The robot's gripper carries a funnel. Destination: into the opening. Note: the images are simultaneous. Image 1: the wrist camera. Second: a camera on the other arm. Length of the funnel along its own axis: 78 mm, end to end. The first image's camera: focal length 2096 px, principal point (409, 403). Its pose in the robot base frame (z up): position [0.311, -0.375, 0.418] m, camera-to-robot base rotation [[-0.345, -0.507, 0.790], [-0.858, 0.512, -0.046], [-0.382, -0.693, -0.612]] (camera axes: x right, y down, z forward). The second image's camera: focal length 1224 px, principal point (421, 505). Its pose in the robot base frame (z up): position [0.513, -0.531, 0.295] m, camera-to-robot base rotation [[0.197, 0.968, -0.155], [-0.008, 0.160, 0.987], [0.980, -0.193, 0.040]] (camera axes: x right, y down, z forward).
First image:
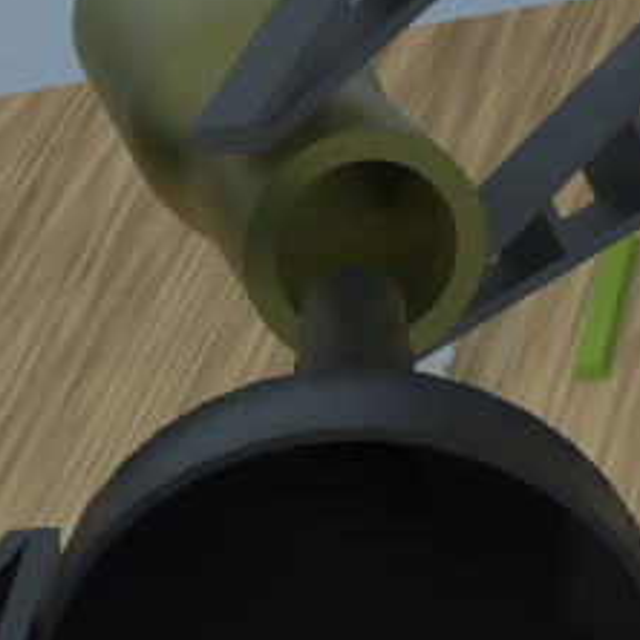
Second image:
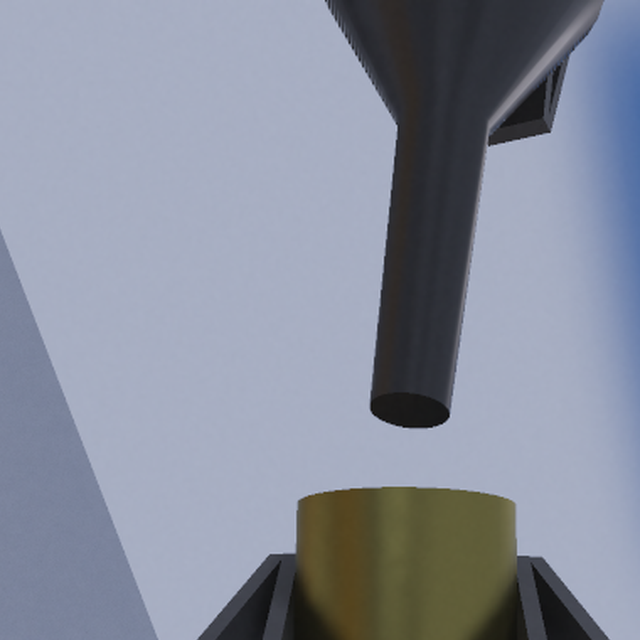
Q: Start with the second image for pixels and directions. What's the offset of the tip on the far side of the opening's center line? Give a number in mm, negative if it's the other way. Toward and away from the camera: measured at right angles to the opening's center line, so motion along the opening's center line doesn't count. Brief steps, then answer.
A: The second image: tip at (409, 411), opening at (406, 506)
The first image: tip at (353, 313), opening at (367, 251)
Let g be the gap along the axis, d the offset away from the second image's camera, and s the offset to the right in the second image
s ≈ 0.2 mm
In the second image it looks 11.7 mm out along the axis: 0.99 g - 0.16 d = 11.7
In the first image it looks -4.8 mm across the axis (right is positive): -0.99 d + 0.17 s = -4.8
Solving: g = 12.6 mm, d = 4.9 mm
=> 4.9

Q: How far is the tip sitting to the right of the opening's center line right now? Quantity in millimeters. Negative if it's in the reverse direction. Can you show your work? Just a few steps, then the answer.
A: Tip at (409, 411), opening at (406, 506)
Gap along the axis ≈ 12.7 mm
Pushed straight in, it lands at (408, 512)
Its miss has a component of 1.7 px right
Scale that way ≈ 8.35 px/mm
Offset = 1.7 / 8.35 = 0.2 mm
=> 0.2

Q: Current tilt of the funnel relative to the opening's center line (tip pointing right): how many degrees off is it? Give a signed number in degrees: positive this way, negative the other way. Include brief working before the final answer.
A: Tip at (409, 411)
50 mm back along its center line: (448, 86)
If it were straight, that would be at (413, 35)
The difference has a component of 36.5 px right
At about 7.46 px/mm, that's 36.5 / 7.46 = 4.9 mm
Its back end leans asin(4.9 / 50) = 6° that way, so its tip points left
=> -6

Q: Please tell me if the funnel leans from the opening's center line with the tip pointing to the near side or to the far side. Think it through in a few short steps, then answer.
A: Tip at (409, 411)
50 mm back along its center line: (448, 86)
If it were straight, that would be at (413, 35)
The difference has a component of 40.5 px to the far side
At about 3.86 px/mm, that's 40.5 / 3.86 = 10.5 mm
Its back end leans asin(10.5 / 50) = 12° that way, so its tip points to the near side
=> Near side
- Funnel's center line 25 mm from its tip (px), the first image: (355, 410)
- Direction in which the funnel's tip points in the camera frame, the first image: [-0.03, -0.38, 0.93]
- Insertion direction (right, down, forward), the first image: [-0.26, -0.35, 0.90]
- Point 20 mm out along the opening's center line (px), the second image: (408, 342)
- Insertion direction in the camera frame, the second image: [-0.01, 0.99, -0.16]
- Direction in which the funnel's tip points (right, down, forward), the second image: [-0.10, 0.93, -0.36]
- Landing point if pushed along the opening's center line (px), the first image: (324, 274)

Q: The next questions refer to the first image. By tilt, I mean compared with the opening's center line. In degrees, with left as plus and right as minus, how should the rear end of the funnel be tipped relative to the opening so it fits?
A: -13°
